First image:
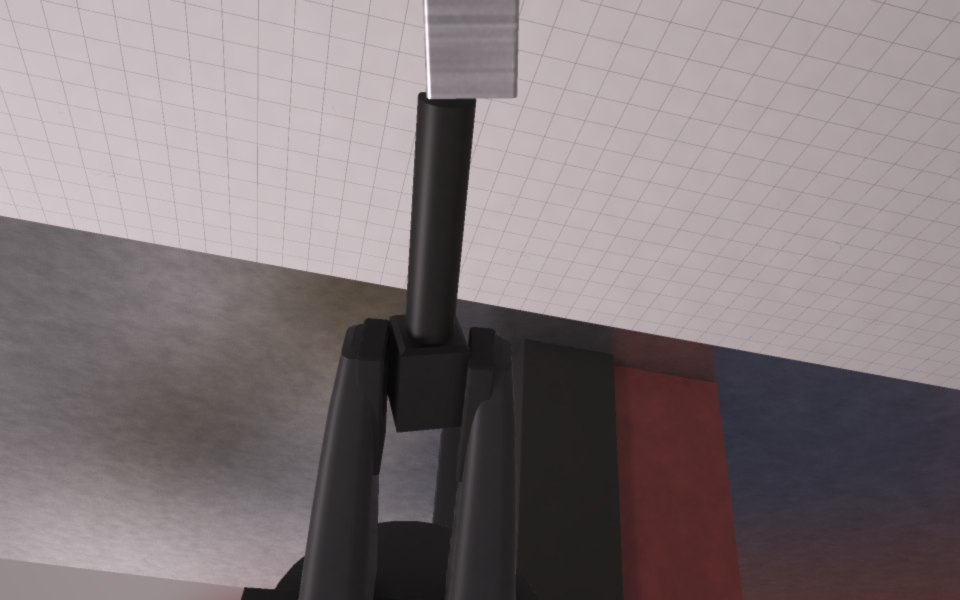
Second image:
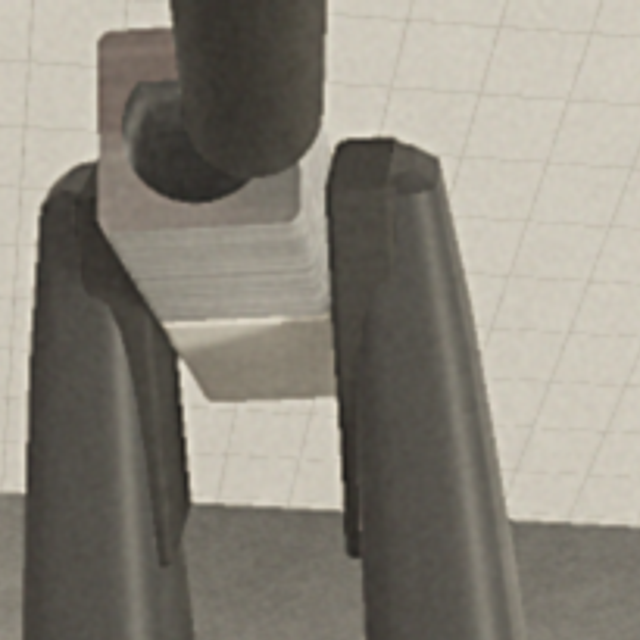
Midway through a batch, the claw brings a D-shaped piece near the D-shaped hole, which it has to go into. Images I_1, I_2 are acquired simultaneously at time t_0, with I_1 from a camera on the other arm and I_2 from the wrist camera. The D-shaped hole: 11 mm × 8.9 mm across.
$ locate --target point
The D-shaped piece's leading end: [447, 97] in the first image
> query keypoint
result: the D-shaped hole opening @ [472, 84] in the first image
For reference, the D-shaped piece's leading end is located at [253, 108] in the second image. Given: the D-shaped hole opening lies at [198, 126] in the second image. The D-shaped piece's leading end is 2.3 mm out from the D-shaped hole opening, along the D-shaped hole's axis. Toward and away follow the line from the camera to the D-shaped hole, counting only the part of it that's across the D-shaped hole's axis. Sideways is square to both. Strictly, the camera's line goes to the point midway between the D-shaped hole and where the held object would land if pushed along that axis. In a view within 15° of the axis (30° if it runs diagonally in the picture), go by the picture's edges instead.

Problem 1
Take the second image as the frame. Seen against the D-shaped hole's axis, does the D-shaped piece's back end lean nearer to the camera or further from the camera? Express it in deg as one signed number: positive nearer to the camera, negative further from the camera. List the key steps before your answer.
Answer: Leading end at [253, 108]
10 mm back along its center line: [251, 55]
If it were straight, that would be at [235, 55]
The difference has a component of 5.6 px nearer to the camera
At about 15.05 px/mm, that's 5.6 / 15.05 = 0.4 mm
Its back end leans asin(0.4 / 10) = 2° that way, so its leading end points further from the camera
Final answer: 2
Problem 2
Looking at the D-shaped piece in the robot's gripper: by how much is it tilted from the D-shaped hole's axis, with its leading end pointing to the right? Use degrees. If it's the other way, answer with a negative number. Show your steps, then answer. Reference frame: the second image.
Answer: Leading end at [253, 108]
10 mm back along its center line: [251, 55]
If it were straight, that would be at [235, 55]
The difference has a component of 14.7 px to the right
At about 15.55 px/mm, that's 14.7 / 15.55 = 0.9 mm
Its back end leans asin(0.9 / 10) = 5° that way, so its leading end points to the left
Final answer: -5
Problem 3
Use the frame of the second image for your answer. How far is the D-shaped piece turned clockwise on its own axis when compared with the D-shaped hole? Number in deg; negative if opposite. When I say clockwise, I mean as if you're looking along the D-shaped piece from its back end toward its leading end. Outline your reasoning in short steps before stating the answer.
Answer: Across its leading end, its midline runs from [185, 92] to [322, 123]
Matched to the D-shaped hole, that would run from [183, 109] to [324, 106]
So it's rolled about 15° clockwise
Final answer: 15
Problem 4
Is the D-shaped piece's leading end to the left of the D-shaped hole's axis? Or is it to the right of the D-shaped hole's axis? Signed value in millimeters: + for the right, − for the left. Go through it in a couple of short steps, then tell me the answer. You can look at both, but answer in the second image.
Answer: Leading end at [253, 108], D-shaped hole at [198, 126]
Gap along the axis ≈ 2.3 mm
Pushed straight in, it lands at [257, 119]
Its miss has a component of 58.0 px to the right
Scale that way ≈ 14.4 px/mm
Offset = 58.0 / 14.4 = 4.0 mm
Final answer: 4.0
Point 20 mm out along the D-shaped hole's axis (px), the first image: [473, 195]
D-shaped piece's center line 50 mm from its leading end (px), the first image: [428, 342]
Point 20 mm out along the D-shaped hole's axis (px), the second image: [152, 18]
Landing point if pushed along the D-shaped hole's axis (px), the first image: [446, 84]
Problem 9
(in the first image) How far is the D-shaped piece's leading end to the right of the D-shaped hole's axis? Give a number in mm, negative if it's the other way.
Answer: -4.2
